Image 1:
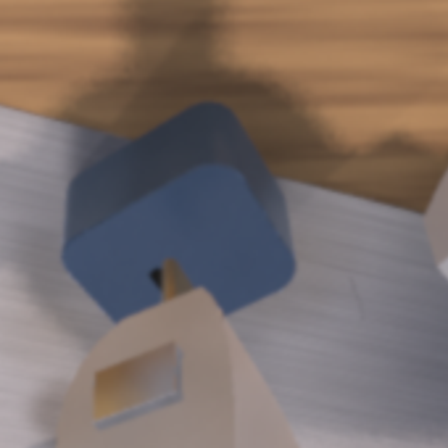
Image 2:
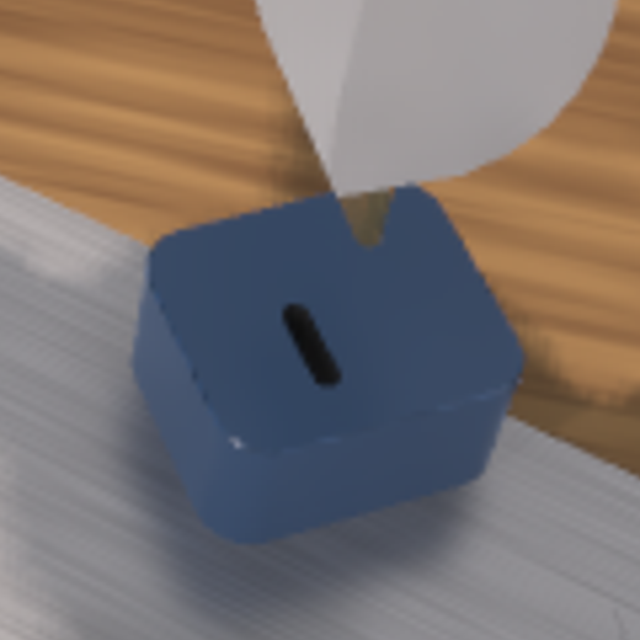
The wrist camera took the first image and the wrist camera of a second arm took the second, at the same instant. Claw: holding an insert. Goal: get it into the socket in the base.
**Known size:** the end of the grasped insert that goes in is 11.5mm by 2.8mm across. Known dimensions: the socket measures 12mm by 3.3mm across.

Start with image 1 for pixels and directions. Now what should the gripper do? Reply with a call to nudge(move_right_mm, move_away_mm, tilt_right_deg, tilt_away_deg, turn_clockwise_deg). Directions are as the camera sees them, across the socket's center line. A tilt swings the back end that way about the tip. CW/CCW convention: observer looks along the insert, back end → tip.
nudge(-2.1, 11.5, 0, 0, -5)
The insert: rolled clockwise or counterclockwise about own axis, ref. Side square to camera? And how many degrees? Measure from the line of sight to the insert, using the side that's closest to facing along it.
25 degrees counterclockwise
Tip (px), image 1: (181,280)
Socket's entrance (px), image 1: (169,289)
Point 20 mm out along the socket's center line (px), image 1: (172,364)
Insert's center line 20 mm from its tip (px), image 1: (184,363)
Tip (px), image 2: (354,209)
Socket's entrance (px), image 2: (311,345)
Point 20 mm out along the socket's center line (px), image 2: (338,235)
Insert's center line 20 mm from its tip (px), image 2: (384,90)
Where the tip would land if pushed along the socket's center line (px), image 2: (339,268)
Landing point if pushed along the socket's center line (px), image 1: (179,240)
